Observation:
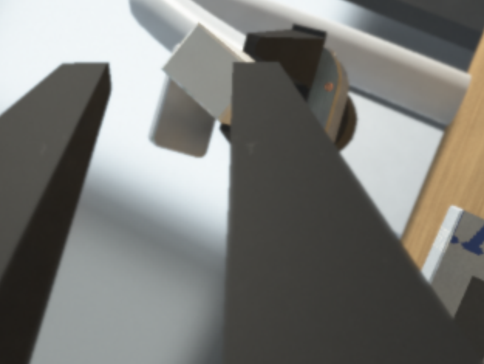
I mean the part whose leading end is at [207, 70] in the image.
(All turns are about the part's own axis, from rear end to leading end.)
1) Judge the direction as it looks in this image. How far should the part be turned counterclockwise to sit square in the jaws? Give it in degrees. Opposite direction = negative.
24
